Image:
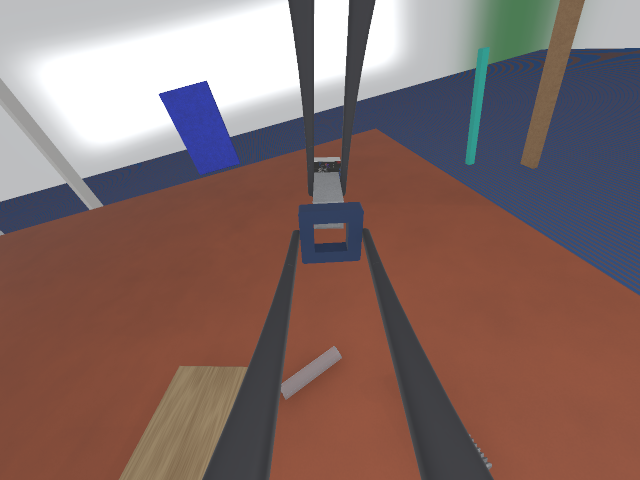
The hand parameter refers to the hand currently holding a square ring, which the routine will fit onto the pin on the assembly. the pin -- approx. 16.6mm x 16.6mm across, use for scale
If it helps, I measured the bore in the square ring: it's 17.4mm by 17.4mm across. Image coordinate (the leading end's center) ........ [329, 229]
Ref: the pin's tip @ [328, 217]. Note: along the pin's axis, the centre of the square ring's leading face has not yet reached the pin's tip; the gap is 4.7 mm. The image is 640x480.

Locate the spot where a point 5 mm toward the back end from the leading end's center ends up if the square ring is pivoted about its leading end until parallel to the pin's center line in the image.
[330, 234]
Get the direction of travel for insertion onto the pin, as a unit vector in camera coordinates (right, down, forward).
[0.00, -0.53, 0.85]
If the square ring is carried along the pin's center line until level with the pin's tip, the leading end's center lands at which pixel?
[329, 225]
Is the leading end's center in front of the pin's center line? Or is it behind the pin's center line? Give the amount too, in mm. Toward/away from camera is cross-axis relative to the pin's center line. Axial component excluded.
5 mm behind
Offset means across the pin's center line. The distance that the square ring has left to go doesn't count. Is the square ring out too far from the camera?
Yes
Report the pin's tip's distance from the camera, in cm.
14.6 cm
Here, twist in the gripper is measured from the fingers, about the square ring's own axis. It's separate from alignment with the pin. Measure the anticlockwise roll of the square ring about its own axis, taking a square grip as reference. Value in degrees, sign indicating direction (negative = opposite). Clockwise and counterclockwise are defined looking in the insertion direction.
0
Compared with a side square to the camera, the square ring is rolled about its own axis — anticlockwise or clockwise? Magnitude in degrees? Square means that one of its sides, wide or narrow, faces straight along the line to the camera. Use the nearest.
7° clockwise
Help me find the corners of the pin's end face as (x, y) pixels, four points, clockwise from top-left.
[316, 207], [340, 206], [340, 227], [317, 227]
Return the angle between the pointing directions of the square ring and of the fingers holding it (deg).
4
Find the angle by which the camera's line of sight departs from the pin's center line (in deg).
27
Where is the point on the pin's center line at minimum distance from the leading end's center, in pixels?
[328, 221]
